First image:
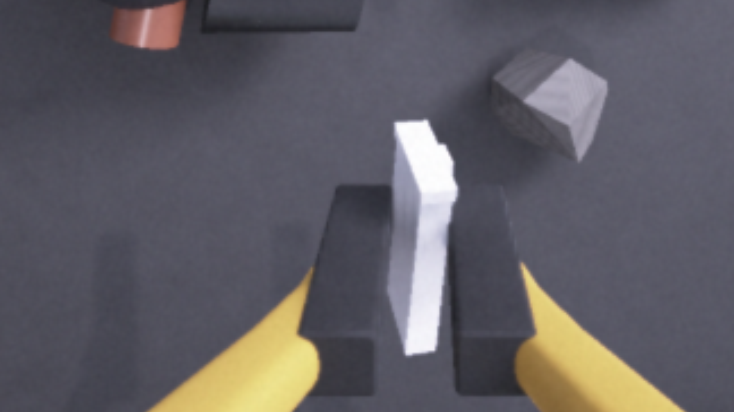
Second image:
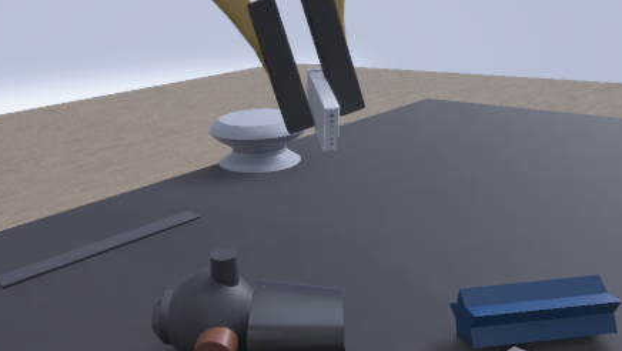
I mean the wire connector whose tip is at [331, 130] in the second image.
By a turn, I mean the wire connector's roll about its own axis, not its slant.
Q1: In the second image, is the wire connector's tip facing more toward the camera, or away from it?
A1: toward
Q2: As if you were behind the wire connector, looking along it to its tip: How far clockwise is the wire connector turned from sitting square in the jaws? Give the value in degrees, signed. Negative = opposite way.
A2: -15
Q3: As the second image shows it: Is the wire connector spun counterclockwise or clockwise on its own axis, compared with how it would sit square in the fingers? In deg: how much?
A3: clockwise, 15°
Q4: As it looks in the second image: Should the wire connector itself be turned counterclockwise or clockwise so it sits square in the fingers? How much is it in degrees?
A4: counterclockwise, 15°
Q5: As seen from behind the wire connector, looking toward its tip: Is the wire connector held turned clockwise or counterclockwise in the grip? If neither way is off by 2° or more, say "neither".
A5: counterclockwise
